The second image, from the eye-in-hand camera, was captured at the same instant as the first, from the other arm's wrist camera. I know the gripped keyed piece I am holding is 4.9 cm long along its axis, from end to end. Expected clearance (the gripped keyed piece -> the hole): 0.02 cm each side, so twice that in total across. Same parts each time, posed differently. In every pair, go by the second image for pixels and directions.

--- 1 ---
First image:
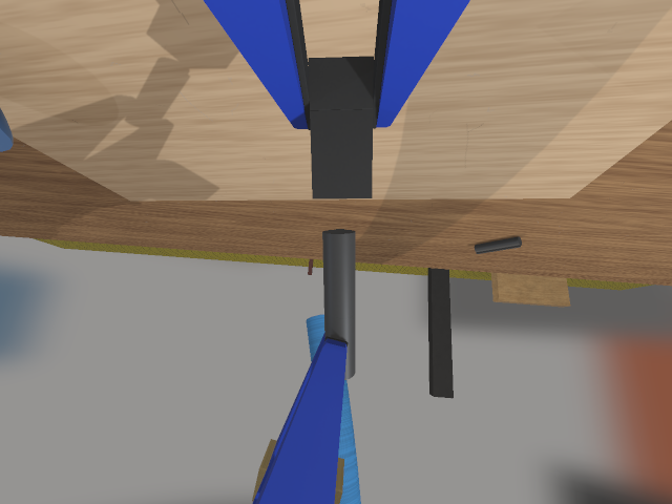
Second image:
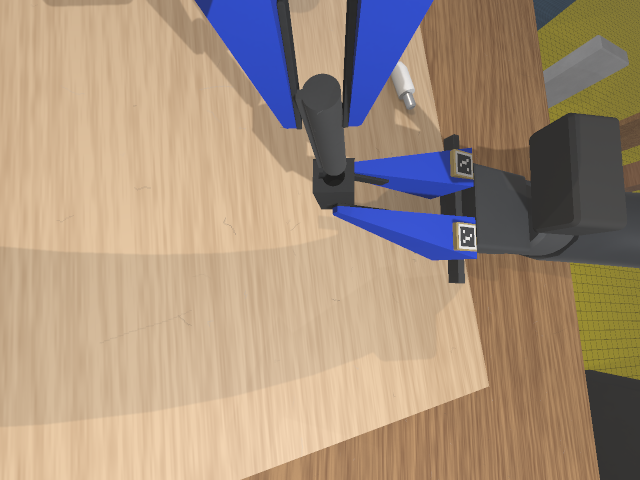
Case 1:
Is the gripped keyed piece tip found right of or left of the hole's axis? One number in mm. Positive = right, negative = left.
1.4
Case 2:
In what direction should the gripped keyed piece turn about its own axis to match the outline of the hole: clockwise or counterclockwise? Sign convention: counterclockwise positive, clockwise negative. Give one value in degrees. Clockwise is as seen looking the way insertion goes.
-2
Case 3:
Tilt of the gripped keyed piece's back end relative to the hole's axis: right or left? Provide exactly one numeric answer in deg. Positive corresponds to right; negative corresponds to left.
0

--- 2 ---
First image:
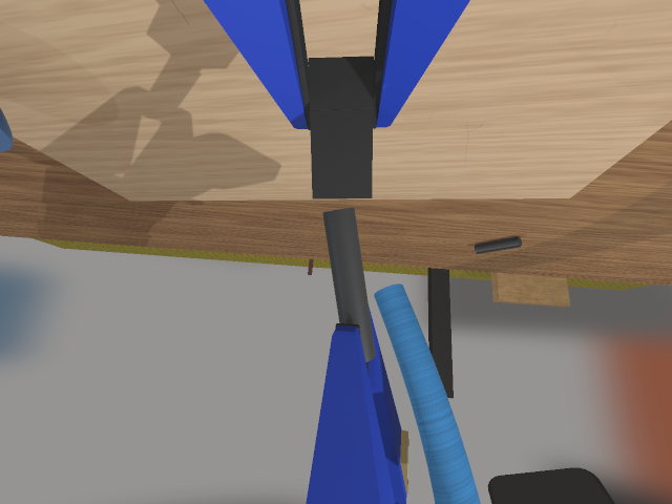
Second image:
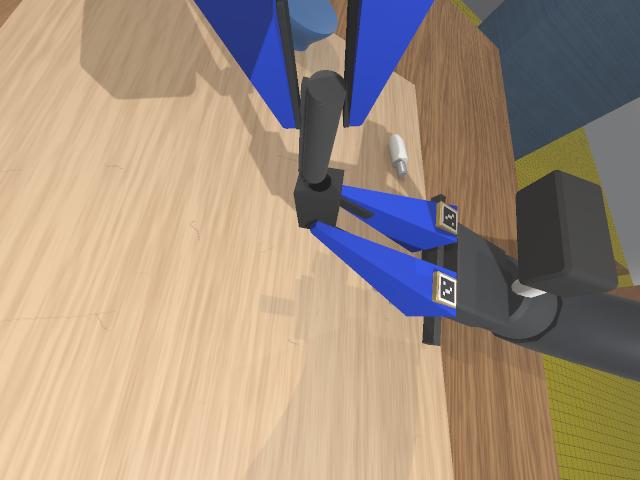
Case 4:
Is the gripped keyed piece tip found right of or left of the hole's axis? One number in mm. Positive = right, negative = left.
-2.2
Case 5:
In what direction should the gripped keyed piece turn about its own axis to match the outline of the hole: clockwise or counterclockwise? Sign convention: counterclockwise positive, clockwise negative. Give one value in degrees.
-1
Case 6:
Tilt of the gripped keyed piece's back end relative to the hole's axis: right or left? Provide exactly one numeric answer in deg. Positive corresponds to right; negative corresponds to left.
5
